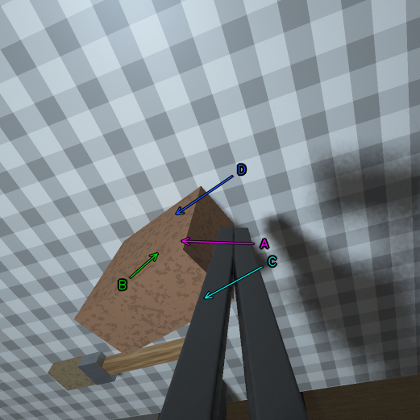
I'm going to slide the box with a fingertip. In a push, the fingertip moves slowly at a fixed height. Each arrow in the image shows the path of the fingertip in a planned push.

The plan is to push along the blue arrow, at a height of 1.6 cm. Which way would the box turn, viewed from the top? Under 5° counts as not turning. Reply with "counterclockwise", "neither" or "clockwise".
counterclockwise
